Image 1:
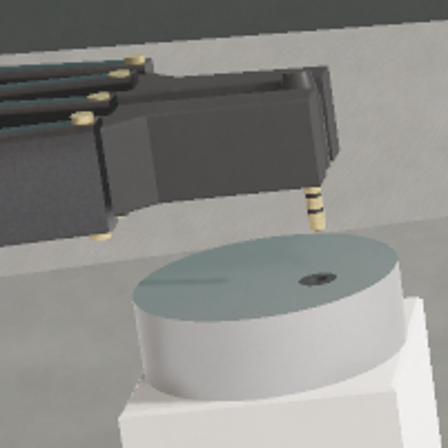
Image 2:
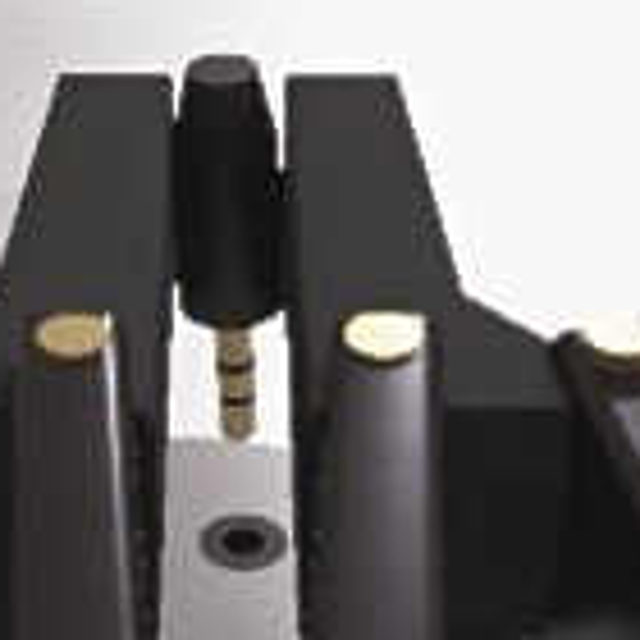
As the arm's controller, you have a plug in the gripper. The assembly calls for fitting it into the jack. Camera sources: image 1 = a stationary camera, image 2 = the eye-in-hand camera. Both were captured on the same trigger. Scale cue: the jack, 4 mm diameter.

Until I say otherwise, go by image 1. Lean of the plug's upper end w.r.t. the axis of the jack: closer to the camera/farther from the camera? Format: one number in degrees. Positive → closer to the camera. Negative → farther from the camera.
-2.3
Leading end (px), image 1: (318,230)
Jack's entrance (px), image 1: (317,279)
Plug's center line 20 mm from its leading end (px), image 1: (305,142)
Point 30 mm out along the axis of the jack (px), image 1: (300,149)
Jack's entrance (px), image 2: (243,542)
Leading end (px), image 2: (238,434)
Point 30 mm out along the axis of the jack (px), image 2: (244,261)
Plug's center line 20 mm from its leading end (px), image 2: (229,241)
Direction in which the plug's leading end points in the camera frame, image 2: [0.04, 0.89, 0.45]
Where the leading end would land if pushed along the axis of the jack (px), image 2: (238,532)
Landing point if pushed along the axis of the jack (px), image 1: (324,278)
